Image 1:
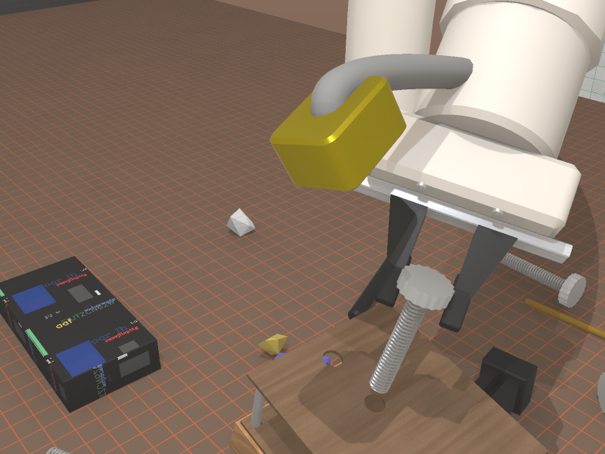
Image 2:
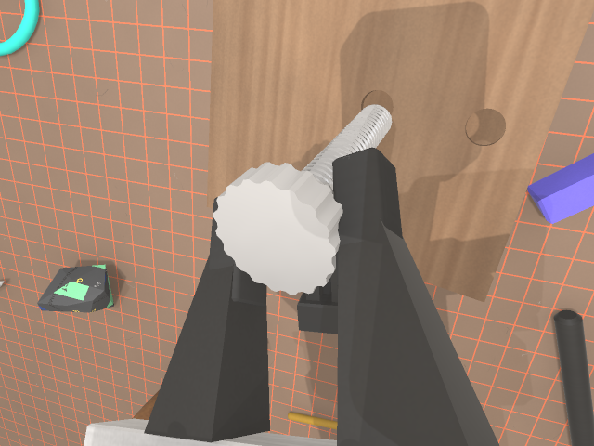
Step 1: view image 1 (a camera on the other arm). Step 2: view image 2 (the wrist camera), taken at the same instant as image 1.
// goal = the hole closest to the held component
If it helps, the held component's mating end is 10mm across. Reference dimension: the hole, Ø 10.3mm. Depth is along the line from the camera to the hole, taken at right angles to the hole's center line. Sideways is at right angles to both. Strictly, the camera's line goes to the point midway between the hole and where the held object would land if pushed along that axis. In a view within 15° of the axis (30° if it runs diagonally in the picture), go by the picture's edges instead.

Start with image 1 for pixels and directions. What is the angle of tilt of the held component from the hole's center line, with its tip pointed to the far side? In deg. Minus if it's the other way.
-13
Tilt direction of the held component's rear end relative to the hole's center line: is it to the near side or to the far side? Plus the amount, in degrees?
far side, 13 degrees
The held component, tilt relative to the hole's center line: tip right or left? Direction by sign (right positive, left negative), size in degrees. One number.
-5
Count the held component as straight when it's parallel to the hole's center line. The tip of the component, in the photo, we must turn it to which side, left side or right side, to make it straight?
right
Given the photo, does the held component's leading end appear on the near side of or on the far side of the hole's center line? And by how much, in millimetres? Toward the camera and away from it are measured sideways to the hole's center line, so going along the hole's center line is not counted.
far side, 3.7 mm
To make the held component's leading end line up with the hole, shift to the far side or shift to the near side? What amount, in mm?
near side, 3.7 mm
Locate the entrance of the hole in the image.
(374, 403)
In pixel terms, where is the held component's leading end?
(378, 386)
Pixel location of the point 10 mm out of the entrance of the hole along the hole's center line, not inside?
(379, 390)
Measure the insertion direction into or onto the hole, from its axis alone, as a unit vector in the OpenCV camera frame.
[-0.13, 0.76, 0.63]
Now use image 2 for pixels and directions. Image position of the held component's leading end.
(375, 120)
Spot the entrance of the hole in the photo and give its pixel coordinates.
(376, 107)
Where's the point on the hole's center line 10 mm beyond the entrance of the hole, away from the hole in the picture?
(366, 109)
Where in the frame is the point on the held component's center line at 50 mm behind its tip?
(302, 205)
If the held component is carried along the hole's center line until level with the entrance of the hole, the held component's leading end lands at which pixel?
(383, 117)
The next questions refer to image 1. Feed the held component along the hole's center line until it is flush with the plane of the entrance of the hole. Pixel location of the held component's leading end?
(375, 396)
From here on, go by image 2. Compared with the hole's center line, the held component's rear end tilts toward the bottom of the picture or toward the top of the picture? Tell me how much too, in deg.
down, 13 degrees
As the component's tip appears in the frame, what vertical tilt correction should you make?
Tip tilted down
